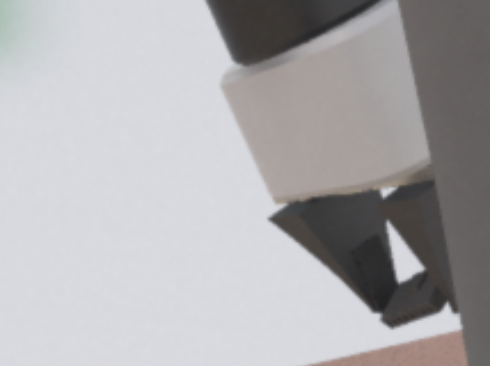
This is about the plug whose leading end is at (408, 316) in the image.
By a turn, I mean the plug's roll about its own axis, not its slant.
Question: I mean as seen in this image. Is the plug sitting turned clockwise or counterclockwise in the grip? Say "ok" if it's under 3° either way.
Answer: Counterclockwise
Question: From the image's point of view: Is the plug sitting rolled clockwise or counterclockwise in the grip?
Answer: Counterclockwise
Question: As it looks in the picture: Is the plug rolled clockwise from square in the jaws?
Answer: No
